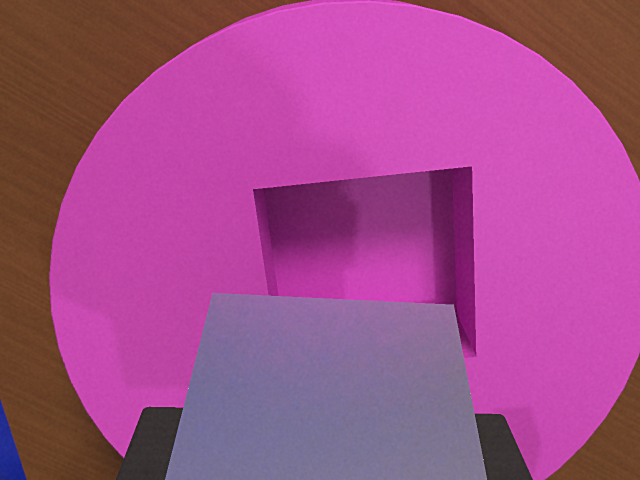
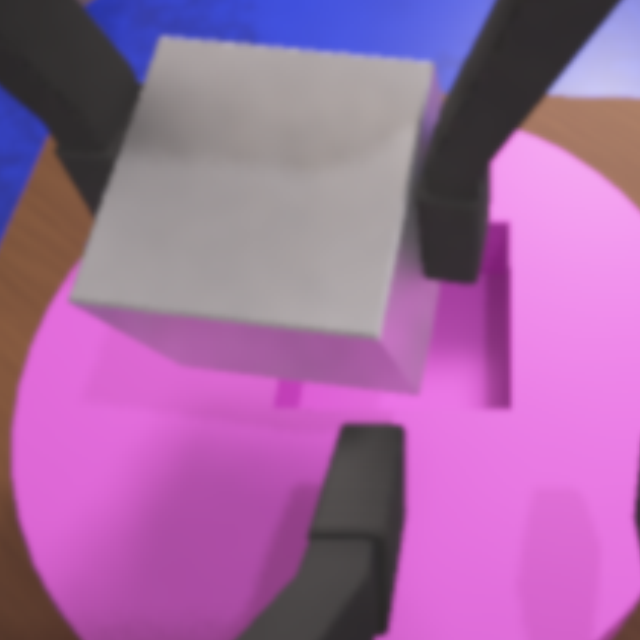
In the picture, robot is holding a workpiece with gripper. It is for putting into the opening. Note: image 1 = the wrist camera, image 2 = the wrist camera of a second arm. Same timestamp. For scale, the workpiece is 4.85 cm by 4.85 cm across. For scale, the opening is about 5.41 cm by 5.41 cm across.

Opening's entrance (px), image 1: [370, 277]
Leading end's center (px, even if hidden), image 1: [328, 379]
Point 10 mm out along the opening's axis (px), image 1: [374, 294]
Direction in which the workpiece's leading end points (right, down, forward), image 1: [0.03, -0.58, 0.81]
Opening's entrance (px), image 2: [401, 306]
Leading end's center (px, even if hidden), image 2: [327, 267]
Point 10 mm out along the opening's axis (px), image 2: [399, 284]
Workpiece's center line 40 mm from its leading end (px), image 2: [268, 187]
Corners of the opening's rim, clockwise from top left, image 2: [306, 217], [510, 220], [512, 410], [272, 408]
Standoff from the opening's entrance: 0.031 m
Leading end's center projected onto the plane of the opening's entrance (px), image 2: [344, 340]
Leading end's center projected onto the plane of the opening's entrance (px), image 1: [324, 314]

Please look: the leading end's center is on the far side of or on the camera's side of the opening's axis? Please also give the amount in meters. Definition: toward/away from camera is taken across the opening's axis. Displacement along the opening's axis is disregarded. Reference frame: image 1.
Far side, 0.009 m

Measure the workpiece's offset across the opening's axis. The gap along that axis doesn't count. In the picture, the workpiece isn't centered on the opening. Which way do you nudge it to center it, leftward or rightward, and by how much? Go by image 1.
Rightward, 13 mm

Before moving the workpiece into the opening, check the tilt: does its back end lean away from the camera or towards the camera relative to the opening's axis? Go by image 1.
Away

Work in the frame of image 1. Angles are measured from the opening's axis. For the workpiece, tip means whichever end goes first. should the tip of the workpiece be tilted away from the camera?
yes

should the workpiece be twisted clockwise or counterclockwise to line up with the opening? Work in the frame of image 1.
counterclockwise

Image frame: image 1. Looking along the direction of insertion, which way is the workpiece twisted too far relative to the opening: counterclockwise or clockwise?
clockwise

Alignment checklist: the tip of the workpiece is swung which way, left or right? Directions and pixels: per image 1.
right

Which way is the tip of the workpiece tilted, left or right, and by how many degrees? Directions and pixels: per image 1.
Right, 5 degrees

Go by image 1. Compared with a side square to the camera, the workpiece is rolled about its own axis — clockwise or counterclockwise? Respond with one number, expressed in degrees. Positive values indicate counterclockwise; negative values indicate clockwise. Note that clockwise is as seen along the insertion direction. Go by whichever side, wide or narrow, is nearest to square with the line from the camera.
-1

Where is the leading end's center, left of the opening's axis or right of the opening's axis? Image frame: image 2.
Left

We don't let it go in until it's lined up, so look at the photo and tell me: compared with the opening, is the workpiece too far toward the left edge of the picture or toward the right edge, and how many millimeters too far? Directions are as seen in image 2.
Toward the left edge, 15 mm
